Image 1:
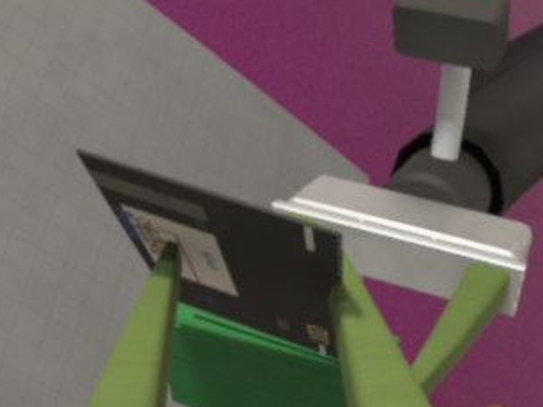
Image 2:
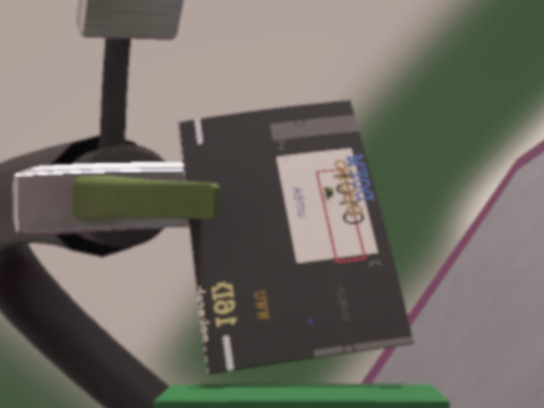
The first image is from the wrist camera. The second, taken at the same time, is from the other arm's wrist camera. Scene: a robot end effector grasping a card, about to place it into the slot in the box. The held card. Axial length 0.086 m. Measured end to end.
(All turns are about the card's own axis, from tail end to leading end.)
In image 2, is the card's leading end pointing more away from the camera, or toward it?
Toward

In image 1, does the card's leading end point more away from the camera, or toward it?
Away

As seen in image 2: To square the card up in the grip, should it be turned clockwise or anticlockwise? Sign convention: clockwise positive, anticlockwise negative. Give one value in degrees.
24

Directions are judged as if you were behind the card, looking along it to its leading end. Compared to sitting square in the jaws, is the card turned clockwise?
Yes
